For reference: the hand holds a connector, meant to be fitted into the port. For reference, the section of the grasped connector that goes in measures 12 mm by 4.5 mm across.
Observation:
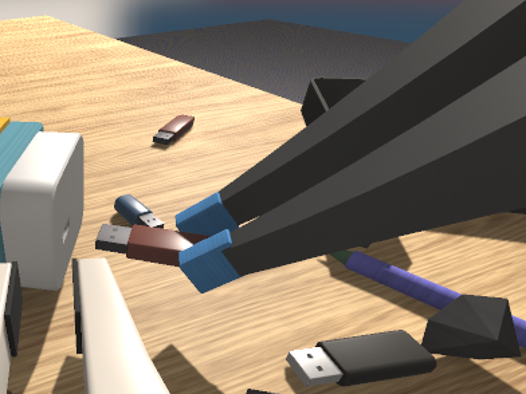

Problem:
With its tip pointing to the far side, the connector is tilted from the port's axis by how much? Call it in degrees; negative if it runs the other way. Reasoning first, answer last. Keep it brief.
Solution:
If it were straight, the connector would be seen about 84° from end-on
It's seen about 81° from end-on
Its back end leans 84 - 81 = 3° to the near side, so its tip points to the far side
Answer: 3

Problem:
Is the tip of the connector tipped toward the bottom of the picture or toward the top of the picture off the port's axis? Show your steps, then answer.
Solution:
Tip at [98, 236]
30 mm back along its center line: [178, 248]
If it were straight, that would be at [178, 243]
The difference has a component of 5.1 px toward the bottom of the picture
At about 2.68 px/mm, that's 5.1 / 2.68 = 1.9 mm
Its back end leans asin(1.9 / 30) = 4° that way, so its tip points toward the top of the picture
Answer: up

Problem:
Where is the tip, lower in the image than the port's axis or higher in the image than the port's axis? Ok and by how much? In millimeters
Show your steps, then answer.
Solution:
Tip at [98, 236], port at [66, 230]
Gap along the axis ≈ 12.3 mm
Pushed straight in, it lands at [68, 233]
Its miss has a component of 2.9 px toward the bottom of the picture
Scale that way ≈ 2.56 px/mm
Offset = 2.9 / 2.56 = 1.1 mm
Answer: 1.1 mm lower
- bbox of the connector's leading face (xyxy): [95, 223, 102, 249]
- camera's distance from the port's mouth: 15.9 cm
